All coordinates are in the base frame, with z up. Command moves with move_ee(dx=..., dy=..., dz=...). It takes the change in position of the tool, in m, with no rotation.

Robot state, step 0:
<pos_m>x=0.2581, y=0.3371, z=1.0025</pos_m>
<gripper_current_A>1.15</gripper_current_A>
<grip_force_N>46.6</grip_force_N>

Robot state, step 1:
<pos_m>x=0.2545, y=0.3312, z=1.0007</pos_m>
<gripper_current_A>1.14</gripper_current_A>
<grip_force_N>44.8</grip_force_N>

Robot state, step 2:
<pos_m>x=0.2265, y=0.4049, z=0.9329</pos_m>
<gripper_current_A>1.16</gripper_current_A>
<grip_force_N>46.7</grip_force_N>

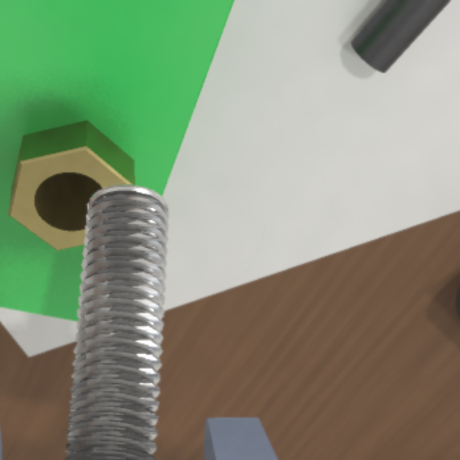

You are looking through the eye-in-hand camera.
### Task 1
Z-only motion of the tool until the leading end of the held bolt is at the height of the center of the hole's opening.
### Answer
move_ee(dx=0.0000, dy=0.0000, dz=-0.0214)

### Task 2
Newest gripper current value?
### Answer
1.16 A
